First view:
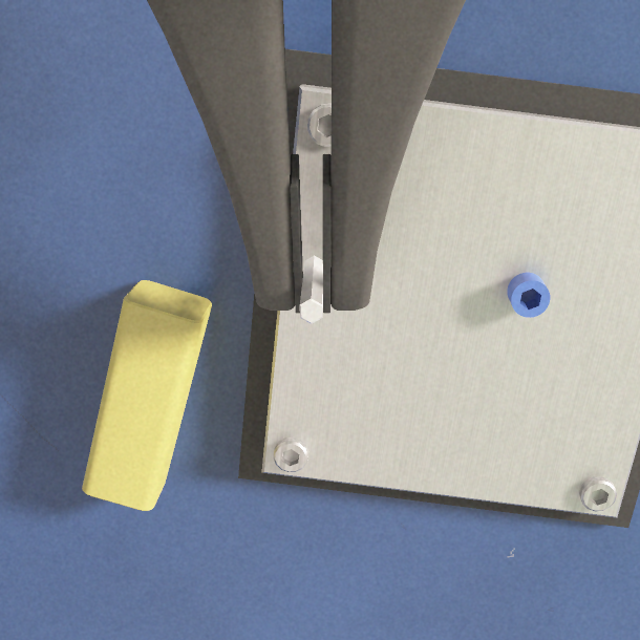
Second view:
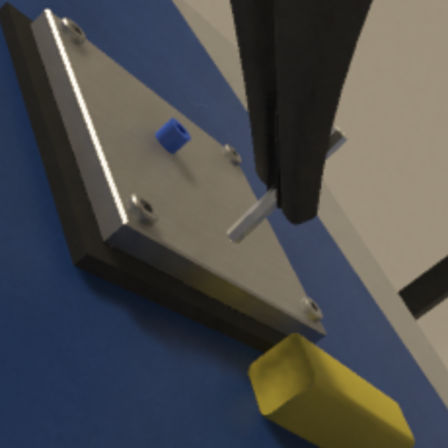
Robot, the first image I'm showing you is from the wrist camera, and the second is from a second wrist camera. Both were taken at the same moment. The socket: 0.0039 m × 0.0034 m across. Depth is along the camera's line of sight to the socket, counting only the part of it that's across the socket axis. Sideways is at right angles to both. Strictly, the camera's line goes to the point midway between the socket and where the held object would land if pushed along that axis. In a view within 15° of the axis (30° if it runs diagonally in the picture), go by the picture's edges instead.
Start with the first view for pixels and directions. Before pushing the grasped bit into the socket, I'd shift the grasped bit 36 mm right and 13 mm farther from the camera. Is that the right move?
No. Swing the grasped bit's back end 3° left and 2° farther from the camera, pivoting on its leading end. Roll it 7° clockwise, as seen from its back end. Then make that move, and push it straight in.
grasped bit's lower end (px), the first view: (314, 265)
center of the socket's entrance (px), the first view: (530, 299)
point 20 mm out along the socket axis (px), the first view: (551, 336)
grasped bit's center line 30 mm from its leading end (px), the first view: (311, 308)
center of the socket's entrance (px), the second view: (181, 128)
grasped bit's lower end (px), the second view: (232, 238)
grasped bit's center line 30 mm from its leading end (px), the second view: (335, 138)
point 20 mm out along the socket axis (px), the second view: (242, 73)
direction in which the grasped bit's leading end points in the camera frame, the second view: [-0.71, 0.64, 0.31]
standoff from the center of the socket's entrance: 0 mm
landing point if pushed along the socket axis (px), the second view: (231, 238)
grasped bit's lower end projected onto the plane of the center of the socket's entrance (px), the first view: (314, 265)
